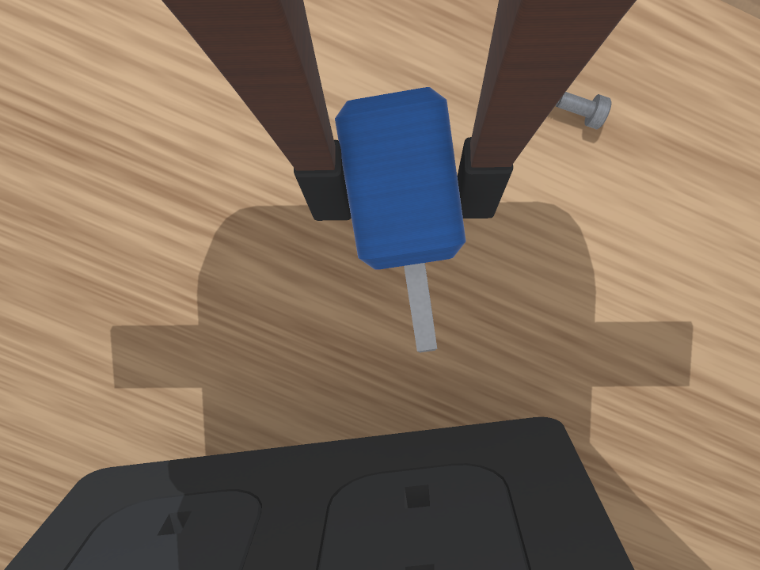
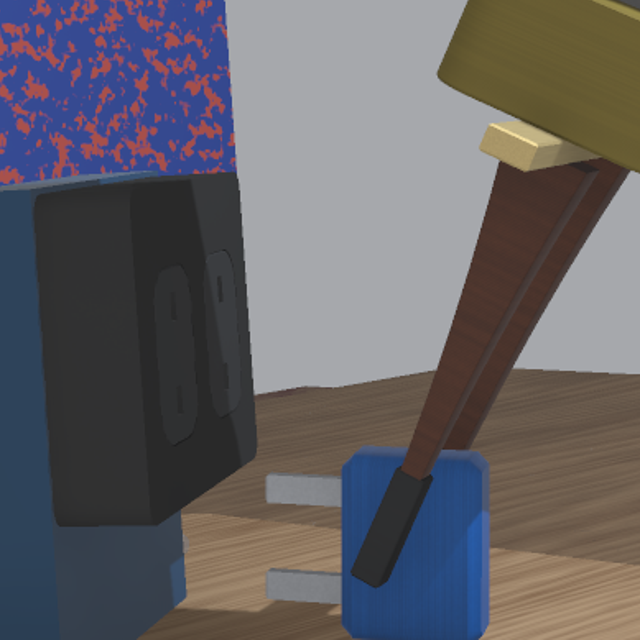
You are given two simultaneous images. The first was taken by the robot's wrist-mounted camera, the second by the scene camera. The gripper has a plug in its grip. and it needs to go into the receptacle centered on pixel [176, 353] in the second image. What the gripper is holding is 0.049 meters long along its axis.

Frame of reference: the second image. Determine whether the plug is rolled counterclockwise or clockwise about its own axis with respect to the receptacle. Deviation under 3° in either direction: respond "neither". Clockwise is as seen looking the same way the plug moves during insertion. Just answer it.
neither
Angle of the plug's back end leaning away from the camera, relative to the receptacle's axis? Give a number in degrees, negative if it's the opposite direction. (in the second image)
1
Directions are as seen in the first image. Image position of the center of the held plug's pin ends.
(425,332)
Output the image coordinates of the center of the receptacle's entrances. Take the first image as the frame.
(418,534)
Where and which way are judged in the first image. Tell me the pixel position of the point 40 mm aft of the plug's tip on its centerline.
(397,147)
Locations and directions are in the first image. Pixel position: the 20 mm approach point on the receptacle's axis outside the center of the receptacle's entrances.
(401,426)
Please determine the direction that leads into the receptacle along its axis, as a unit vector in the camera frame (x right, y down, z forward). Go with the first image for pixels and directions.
[0.15, 0.95, 0.27]
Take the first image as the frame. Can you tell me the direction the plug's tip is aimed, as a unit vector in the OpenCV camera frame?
[0.16, 0.97, 0.19]
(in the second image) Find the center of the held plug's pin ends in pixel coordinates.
(267,535)
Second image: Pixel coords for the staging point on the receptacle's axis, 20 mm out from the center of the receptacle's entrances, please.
(259,350)
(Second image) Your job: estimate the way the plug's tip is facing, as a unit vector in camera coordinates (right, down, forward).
[-0.95, 0.00, 0.30]
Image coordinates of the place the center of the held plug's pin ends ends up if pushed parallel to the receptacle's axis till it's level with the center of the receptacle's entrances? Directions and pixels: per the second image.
(183,536)
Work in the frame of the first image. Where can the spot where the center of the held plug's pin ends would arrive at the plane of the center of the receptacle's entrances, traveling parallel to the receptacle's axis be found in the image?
(437,415)
